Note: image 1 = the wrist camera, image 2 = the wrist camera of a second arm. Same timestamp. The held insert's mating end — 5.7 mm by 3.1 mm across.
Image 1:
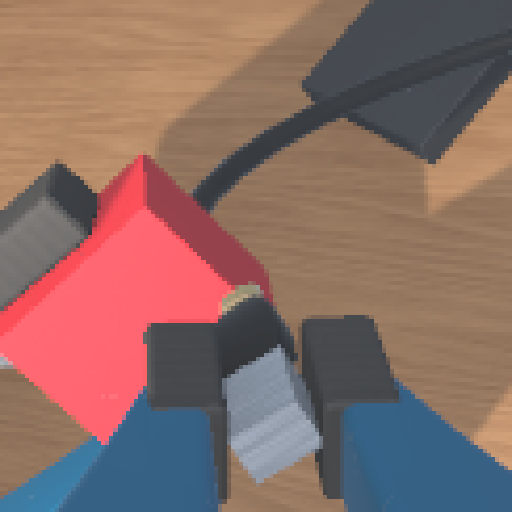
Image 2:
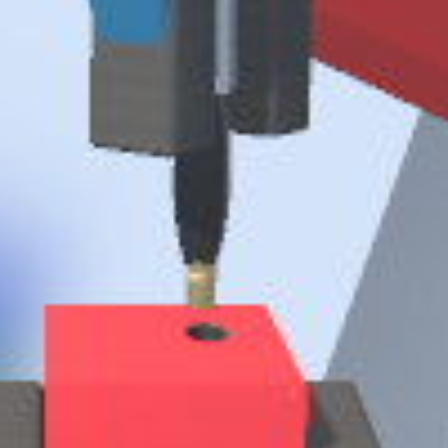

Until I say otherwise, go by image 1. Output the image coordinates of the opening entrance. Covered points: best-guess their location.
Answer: (178, 347)
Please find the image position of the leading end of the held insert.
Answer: (240, 298)
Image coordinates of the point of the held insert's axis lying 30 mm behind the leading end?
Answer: (269, 415)
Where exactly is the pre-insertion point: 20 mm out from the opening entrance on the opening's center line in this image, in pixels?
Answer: (184, 429)
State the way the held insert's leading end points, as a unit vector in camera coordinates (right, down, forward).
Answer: [-0.02, -0.30, 0.95]
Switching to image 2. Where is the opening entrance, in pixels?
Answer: (206, 332)
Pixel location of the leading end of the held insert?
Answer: (201, 303)
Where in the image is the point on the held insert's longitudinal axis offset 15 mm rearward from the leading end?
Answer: (202, 166)
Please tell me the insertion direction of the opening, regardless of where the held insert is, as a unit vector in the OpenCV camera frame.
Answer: [0.00, 0.99, 0.16]
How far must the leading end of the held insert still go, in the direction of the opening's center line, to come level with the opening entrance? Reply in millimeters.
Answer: 0 mm
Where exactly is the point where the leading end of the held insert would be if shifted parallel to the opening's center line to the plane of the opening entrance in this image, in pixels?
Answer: (201, 306)
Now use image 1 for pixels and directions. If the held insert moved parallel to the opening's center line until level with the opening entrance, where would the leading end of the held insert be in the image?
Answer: (240, 297)
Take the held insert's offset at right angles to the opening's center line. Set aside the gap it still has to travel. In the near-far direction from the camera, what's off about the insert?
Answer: It's too near the camera.
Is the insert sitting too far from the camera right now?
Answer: No
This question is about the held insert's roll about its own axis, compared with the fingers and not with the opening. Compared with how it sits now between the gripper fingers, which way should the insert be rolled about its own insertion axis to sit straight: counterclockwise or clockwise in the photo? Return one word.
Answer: clockwise
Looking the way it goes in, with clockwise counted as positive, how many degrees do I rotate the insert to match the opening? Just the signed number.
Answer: -12
